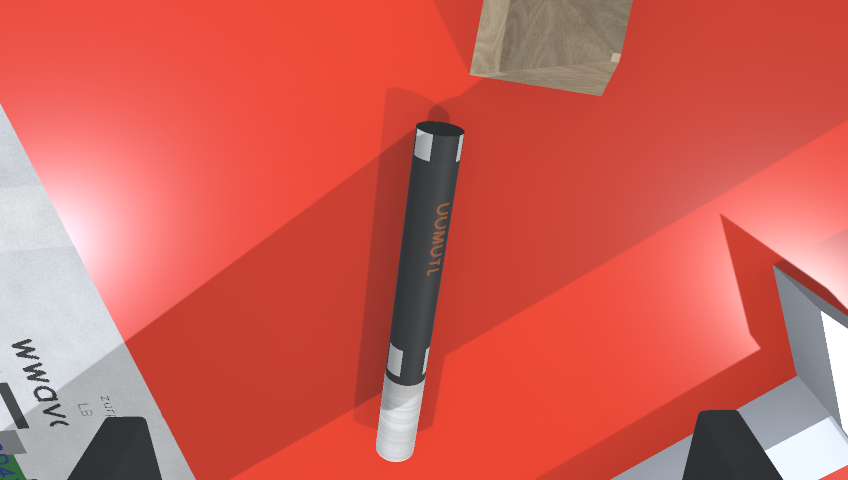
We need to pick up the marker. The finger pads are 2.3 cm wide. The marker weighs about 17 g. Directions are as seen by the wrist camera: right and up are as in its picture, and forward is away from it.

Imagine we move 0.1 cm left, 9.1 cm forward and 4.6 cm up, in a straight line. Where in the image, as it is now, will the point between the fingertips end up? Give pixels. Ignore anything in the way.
(420, 228)

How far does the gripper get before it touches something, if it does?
All the way

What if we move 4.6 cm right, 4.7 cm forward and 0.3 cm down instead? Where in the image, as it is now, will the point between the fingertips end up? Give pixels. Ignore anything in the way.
(600, 411)

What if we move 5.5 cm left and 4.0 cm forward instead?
(202, 407)

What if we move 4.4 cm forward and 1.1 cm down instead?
(423, 447)
